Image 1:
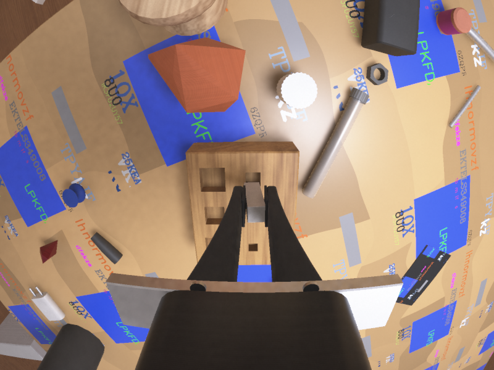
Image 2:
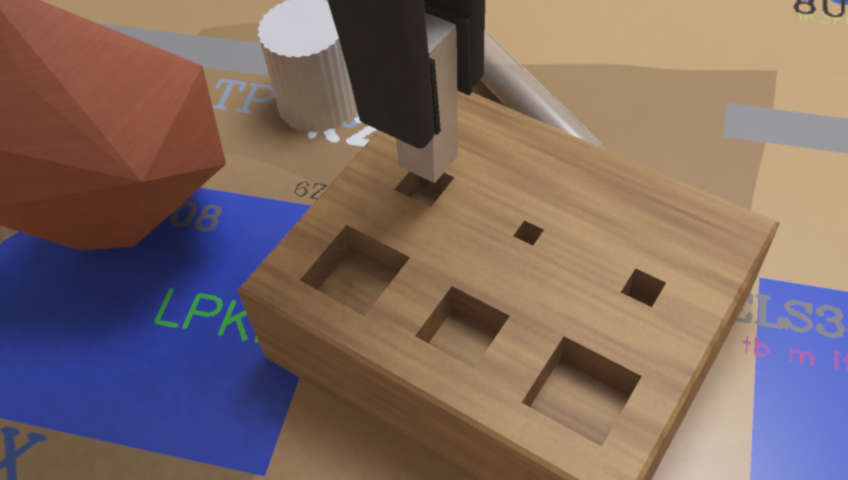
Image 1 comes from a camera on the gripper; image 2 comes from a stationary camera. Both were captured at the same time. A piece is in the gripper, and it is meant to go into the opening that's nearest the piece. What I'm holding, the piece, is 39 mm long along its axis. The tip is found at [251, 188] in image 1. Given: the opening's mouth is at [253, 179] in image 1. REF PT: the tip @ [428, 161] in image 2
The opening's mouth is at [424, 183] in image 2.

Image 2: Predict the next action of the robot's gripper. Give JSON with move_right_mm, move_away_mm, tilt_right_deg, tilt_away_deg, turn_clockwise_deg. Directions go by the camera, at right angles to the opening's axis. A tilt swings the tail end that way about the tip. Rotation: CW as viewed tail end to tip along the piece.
{"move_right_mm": -1.5, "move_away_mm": 2.6, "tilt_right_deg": -2, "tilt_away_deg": -3, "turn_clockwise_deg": 0}
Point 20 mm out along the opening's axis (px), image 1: [253, 190]
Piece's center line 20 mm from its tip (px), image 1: [253, 200]
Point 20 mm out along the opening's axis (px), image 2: [419, 128]
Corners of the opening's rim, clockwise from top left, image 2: [418, 160], [454, 177], [430, 207], [393, 189]
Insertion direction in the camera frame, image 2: [0.06, 0.58, 0.81]
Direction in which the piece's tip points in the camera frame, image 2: [0.04, 0.62, 0.78]
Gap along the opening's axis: 11.1 mm
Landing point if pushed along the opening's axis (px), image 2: [431, 191]
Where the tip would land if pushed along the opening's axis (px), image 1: [251, 183]
